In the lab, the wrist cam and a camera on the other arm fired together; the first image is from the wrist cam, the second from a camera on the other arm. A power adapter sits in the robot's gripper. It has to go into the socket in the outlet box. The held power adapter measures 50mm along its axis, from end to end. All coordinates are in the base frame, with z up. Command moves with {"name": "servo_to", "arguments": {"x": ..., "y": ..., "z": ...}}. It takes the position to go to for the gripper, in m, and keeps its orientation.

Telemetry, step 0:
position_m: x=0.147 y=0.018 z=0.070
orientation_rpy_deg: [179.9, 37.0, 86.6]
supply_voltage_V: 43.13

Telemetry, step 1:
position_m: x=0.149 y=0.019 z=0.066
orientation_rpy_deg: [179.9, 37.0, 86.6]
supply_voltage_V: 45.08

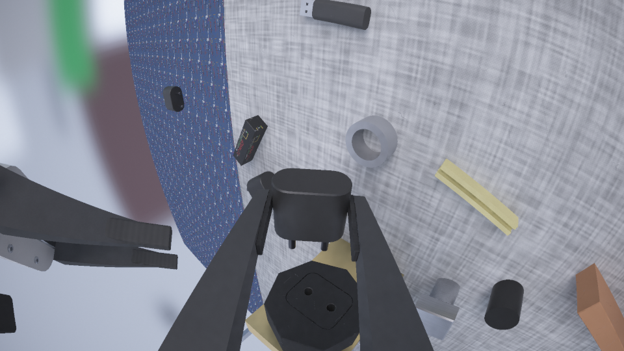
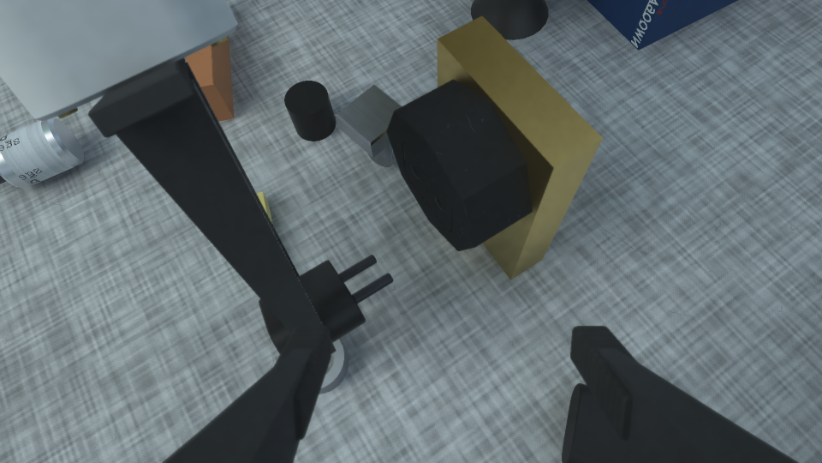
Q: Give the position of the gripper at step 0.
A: x=0.147 y=0.018 z=0.070

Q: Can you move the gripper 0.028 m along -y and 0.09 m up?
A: {"name": "servo_to", "arguments": {"x": 0.149, "y": -0.009, "z": 0.156}}

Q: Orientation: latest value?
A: [179.9, 37.0, 86.6]
